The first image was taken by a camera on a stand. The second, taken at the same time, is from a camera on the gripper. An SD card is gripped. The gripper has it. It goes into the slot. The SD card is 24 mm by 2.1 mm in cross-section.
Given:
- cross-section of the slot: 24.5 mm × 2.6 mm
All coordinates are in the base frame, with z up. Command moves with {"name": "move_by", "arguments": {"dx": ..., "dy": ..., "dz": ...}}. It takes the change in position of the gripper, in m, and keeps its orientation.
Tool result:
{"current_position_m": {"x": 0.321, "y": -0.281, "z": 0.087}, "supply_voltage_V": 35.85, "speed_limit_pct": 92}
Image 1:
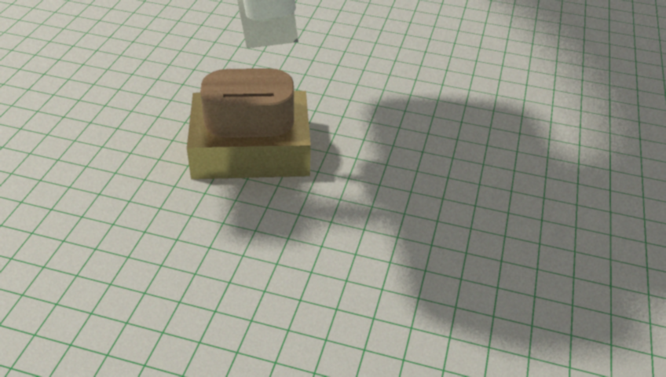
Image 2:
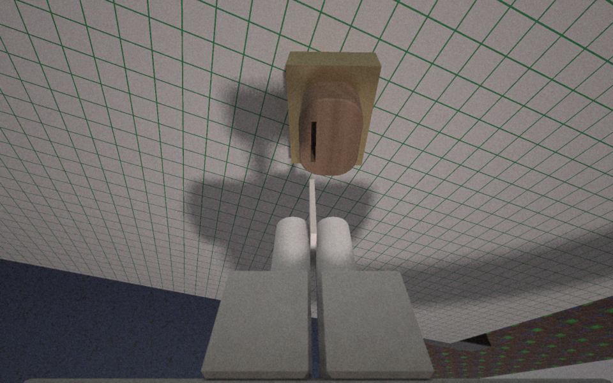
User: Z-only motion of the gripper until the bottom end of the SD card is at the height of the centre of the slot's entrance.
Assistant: {"name": "move_by", "arguments": {"dx": 0.000, "dy": 0.000, "dz": -0.028}}
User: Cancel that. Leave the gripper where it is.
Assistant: {"name": "move_by", "arguments": {"dx": 0.000, "dy": 0.000, "dz": 0.000}}
